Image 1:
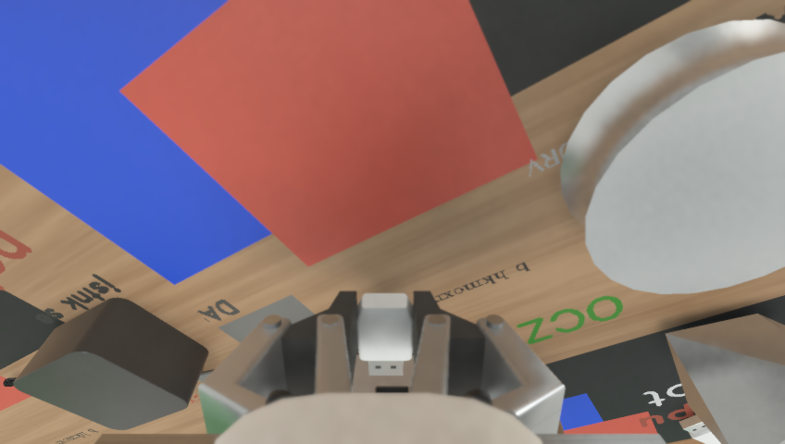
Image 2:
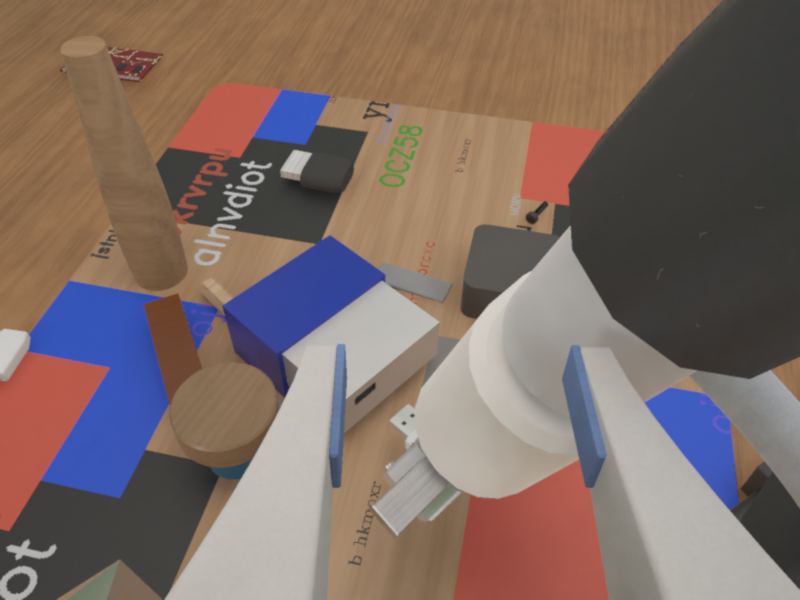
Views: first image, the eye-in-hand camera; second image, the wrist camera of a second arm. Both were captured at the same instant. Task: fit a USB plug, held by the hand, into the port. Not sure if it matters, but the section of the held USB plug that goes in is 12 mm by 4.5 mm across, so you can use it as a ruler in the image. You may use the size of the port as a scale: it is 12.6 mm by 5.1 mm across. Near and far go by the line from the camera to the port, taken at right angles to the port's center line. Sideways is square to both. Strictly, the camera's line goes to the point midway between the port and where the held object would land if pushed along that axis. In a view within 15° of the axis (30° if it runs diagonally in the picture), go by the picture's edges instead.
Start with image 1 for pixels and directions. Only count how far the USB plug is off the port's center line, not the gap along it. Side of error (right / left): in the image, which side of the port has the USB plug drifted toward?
Left
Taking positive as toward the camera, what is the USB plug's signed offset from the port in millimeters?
+1.0 mm
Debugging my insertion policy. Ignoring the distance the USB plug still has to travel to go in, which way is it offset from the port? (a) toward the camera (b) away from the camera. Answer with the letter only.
a
